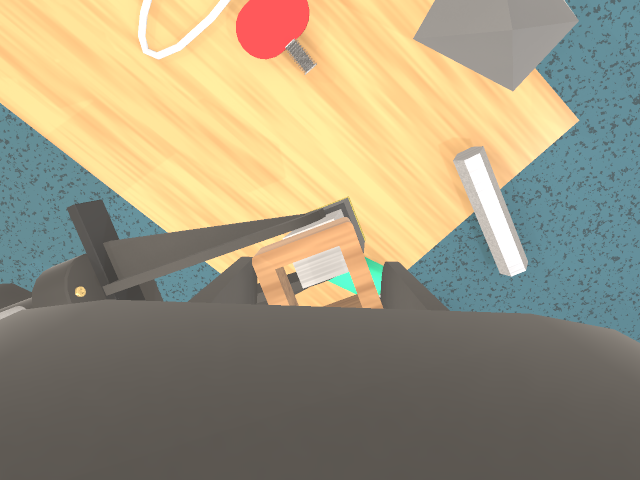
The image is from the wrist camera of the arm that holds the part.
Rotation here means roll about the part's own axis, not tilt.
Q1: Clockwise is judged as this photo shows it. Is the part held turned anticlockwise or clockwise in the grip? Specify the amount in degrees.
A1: Anticlockwise, 22 degrees
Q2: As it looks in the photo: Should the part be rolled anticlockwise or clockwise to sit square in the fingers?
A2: Clockwise
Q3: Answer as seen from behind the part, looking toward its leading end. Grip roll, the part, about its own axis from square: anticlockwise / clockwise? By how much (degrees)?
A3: Anticlockwise, 22 degrees
